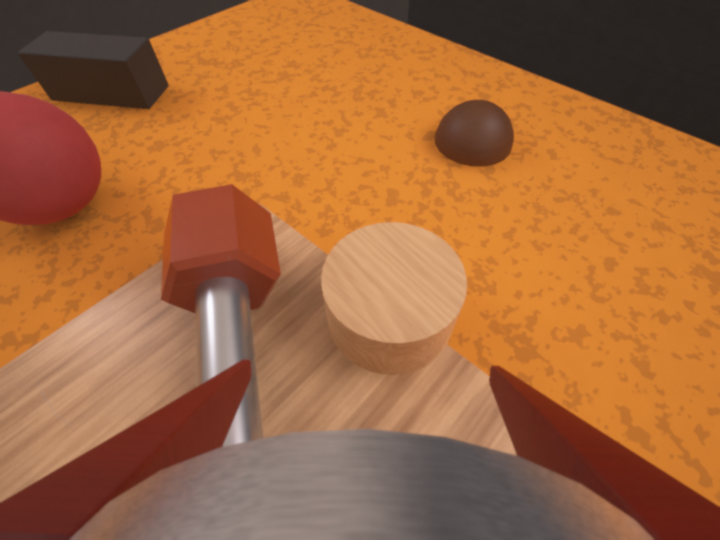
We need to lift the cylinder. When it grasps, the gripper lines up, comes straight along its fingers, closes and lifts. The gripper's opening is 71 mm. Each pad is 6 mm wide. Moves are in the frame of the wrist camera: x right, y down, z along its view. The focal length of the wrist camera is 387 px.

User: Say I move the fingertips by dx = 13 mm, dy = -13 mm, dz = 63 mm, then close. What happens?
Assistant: It's held firmly, and lifts cleanly.

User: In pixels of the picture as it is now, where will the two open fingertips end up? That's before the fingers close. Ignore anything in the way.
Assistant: (318, 306) and (472, 309)

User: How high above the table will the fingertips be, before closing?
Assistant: 26 mm

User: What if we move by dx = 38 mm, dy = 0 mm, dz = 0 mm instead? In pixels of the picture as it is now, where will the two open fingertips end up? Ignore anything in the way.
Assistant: (376, 368) and (617, 373)

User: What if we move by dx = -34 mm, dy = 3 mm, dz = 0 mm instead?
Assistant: (139, 378) and (376, 384)
